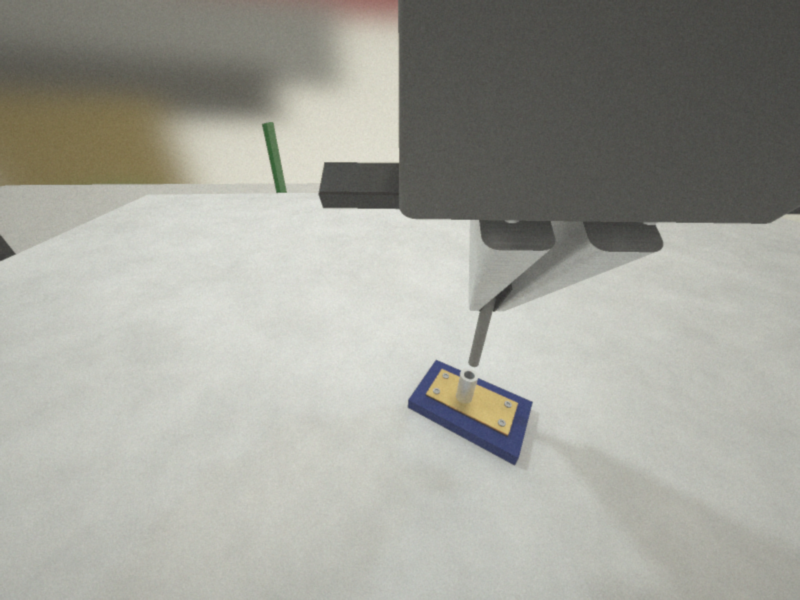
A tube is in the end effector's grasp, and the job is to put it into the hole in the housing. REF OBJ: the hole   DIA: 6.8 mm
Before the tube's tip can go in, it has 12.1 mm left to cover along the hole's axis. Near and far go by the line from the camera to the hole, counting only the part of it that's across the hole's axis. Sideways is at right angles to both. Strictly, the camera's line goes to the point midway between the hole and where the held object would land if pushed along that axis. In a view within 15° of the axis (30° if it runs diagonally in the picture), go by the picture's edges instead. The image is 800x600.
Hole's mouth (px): [469, 374]
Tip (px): [473, 363]
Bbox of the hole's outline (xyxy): [463, 370, 474, 379]
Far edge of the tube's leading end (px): [474, 359]
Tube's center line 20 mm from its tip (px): [479, 339]
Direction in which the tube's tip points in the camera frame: [-0.01, 0.80, 0.60]
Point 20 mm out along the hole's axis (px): [474, 352]
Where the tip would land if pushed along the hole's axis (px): [470, 376]

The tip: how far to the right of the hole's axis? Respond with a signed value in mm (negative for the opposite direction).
1

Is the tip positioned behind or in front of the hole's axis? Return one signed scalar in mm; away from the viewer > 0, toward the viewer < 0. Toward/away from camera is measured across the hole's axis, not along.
-1

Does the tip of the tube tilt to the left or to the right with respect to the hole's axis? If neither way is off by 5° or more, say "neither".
neither

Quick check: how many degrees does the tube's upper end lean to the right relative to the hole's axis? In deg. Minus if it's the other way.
0

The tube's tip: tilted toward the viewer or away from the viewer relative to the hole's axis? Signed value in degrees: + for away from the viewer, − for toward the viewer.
3
